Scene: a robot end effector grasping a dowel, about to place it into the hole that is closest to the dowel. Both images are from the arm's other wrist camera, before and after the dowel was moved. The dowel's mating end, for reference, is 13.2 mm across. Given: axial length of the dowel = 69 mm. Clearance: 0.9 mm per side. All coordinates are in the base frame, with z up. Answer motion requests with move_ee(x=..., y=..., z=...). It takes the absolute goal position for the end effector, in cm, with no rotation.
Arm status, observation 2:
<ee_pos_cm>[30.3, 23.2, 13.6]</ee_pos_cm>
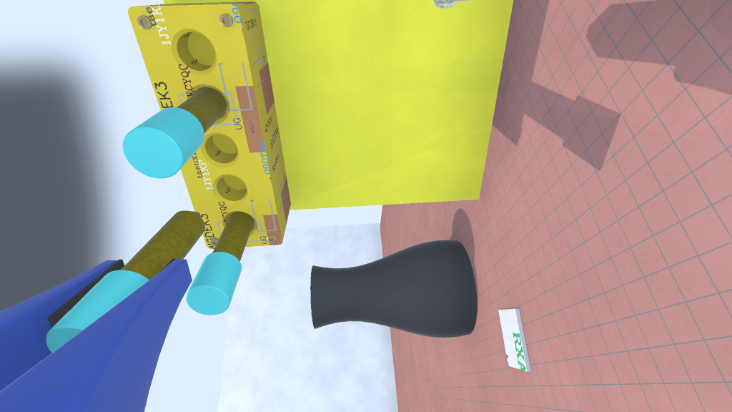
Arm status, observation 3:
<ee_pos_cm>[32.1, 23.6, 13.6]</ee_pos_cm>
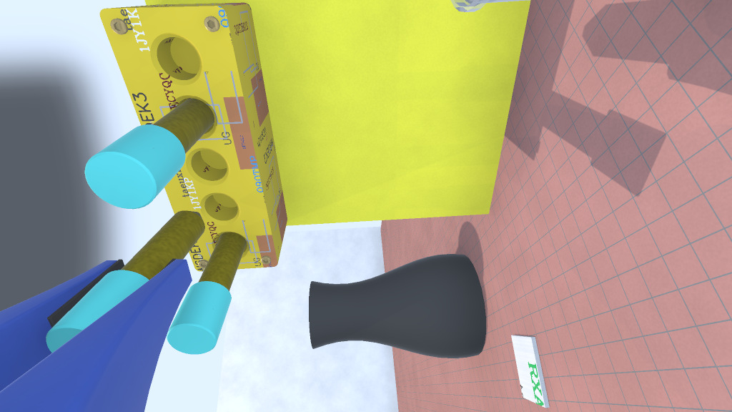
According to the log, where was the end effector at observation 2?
[30.3, 23.2, 13.6]
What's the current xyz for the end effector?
[32.1, 23.6, 13.6]
